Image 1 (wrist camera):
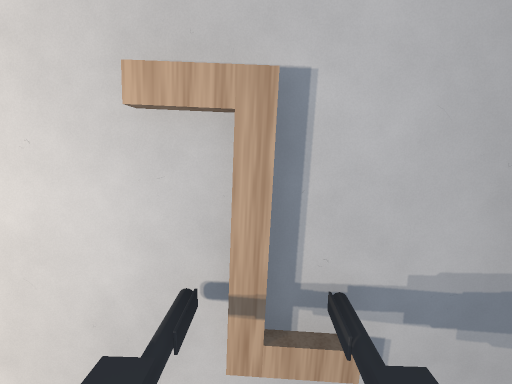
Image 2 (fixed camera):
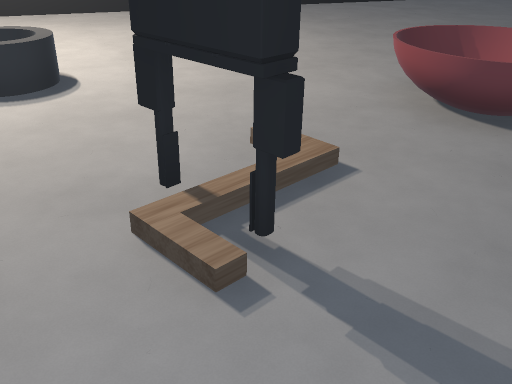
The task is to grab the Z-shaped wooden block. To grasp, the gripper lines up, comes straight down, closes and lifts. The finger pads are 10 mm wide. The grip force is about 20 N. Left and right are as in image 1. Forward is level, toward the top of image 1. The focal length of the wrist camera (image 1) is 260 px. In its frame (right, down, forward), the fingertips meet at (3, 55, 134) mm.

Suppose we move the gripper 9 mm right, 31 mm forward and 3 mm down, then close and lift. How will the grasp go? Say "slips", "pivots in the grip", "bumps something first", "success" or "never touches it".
success

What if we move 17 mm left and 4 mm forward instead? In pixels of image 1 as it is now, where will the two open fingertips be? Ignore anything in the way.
(165, 290) and (294, 293)
